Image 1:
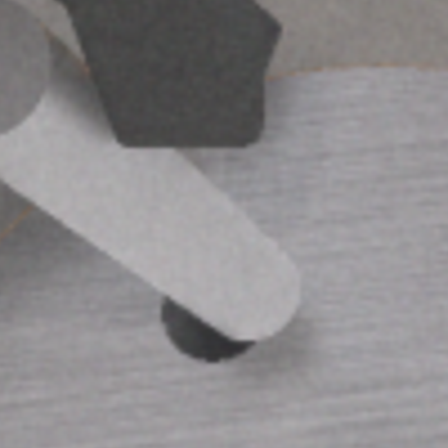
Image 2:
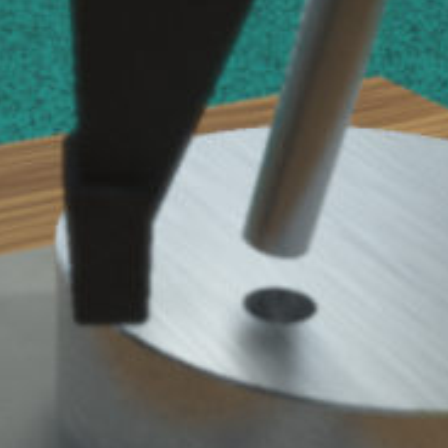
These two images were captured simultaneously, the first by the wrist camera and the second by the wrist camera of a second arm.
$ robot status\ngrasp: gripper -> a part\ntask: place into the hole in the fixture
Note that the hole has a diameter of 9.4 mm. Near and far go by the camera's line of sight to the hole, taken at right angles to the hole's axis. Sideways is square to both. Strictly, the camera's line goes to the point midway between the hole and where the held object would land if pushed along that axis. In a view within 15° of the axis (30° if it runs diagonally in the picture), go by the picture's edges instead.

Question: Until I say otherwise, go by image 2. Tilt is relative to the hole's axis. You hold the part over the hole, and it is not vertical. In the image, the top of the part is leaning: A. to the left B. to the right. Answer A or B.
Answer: B

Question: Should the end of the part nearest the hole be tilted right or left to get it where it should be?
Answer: right

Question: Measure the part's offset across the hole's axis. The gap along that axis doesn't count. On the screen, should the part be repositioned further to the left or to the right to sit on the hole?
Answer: It should be repositioned further to the right.

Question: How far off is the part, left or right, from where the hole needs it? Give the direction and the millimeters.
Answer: 1.4 mm left

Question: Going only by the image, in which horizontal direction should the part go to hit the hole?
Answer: Rightward

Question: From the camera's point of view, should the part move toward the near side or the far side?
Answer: Toward the near side.

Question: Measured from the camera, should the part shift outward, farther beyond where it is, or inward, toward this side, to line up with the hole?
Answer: Inward

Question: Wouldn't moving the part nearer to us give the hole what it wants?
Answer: Yes
